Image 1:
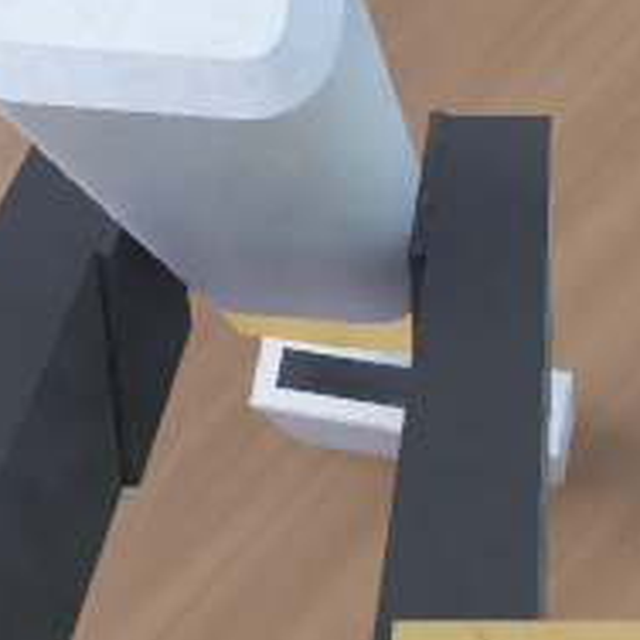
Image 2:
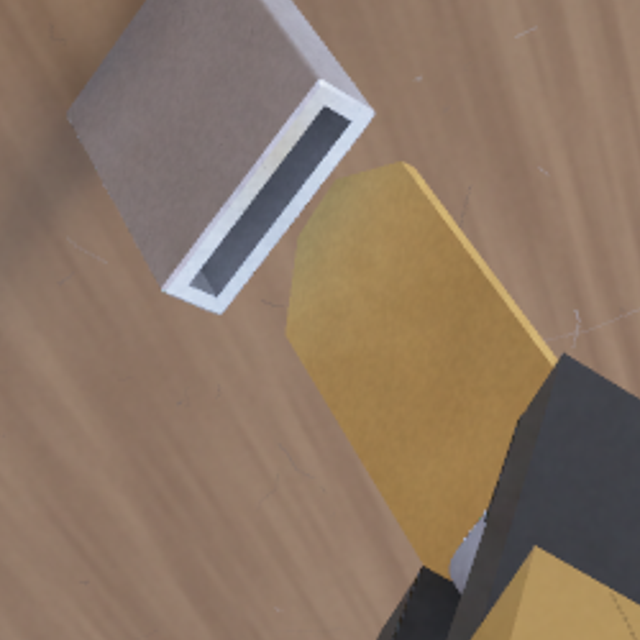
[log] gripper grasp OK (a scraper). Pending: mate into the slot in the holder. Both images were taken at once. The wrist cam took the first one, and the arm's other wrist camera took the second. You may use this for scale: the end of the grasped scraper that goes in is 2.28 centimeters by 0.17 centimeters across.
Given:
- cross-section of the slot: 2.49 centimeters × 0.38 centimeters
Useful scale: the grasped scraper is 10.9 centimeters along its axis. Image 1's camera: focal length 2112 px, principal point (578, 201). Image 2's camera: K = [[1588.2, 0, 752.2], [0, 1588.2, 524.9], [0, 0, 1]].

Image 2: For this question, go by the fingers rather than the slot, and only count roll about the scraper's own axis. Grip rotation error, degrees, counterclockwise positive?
-5°
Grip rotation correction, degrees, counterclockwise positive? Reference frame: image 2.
+5°
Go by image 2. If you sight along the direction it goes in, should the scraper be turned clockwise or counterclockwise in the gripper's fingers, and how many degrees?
Counterclockwise, 5 degrees
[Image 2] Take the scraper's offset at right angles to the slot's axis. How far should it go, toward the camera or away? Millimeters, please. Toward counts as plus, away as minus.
+1.3 mm
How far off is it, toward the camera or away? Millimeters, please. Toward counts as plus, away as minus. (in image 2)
-1.3 mm
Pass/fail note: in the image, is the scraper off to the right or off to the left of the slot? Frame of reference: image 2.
Off to the right
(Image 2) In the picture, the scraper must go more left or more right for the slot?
More left
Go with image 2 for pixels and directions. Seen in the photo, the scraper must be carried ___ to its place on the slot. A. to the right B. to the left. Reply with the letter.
B
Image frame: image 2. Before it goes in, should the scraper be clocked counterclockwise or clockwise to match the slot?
clockwise
